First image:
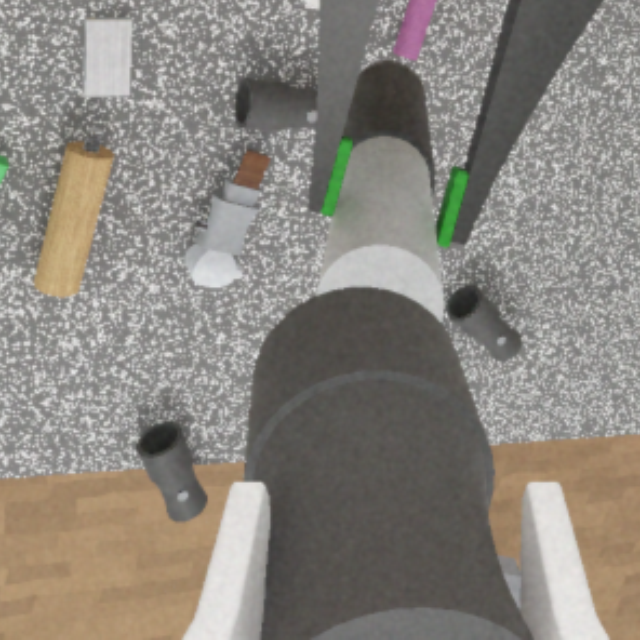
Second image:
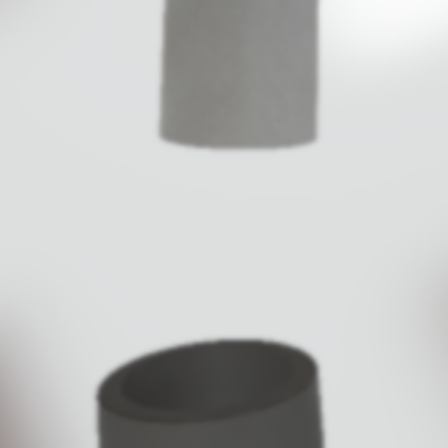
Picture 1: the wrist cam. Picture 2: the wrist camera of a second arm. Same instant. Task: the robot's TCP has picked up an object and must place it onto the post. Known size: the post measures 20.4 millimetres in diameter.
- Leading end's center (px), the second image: [208, 375]
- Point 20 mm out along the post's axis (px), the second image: [233, 303]
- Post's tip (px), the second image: [238, 136]
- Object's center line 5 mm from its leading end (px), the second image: [211, 419]
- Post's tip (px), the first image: [379, 305]
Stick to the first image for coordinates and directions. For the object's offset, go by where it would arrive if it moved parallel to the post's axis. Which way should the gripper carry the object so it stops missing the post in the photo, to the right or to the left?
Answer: It should carry it to the right.
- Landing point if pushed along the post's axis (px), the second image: [215, 137]
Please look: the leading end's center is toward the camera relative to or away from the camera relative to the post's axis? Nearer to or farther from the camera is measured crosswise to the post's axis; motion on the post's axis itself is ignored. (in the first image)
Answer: Toward
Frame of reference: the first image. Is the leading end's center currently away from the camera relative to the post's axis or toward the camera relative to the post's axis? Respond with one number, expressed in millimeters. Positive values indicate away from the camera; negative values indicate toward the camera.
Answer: -1.8
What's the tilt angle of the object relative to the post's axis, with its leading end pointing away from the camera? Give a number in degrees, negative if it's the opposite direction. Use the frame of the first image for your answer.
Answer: 0
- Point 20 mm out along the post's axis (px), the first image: [377, 367]
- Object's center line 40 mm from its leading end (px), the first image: [386, 607]
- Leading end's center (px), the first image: [357, 383]
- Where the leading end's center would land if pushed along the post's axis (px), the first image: [364, 294]
